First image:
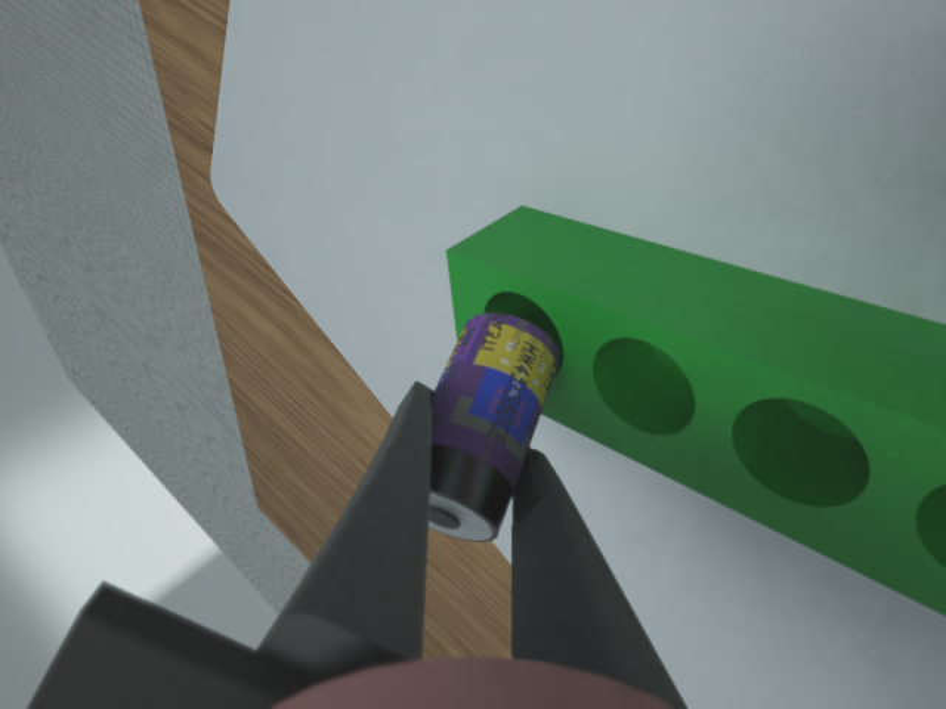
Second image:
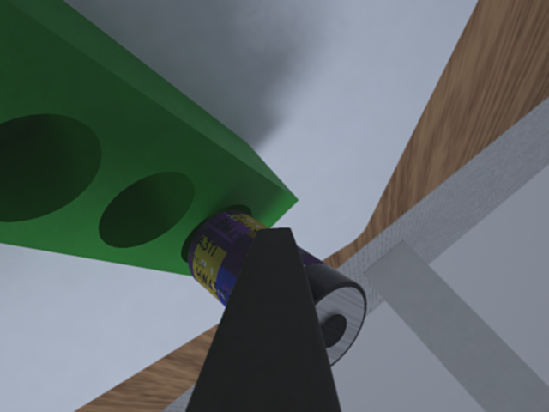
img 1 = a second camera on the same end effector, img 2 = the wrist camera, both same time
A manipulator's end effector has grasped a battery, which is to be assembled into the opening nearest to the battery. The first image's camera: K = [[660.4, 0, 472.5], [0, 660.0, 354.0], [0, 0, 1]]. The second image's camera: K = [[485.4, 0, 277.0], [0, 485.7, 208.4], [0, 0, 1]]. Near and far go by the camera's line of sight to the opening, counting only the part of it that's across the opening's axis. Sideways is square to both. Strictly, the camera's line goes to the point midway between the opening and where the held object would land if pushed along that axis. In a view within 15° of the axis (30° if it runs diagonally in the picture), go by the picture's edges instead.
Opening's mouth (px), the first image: [522, 337]
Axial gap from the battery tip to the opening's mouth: 6.8 mm
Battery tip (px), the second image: [224, 248]
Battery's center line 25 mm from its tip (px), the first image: [485, 408]
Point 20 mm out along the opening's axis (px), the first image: [482, 367]
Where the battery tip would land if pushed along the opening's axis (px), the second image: [214, 236]
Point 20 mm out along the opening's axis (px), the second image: [245, 271]
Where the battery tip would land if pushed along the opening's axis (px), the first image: [524, 335]
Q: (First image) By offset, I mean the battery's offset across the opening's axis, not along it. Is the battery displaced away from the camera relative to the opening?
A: No
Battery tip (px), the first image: [511, 345]
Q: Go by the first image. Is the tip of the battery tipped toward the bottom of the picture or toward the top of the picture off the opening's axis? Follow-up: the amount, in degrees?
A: 25° up
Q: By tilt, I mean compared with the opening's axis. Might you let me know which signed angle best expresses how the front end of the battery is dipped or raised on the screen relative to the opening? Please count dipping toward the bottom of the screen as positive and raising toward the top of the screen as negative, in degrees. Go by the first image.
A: -25°
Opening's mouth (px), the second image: [217, 235]
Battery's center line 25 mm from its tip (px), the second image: [261, 277]
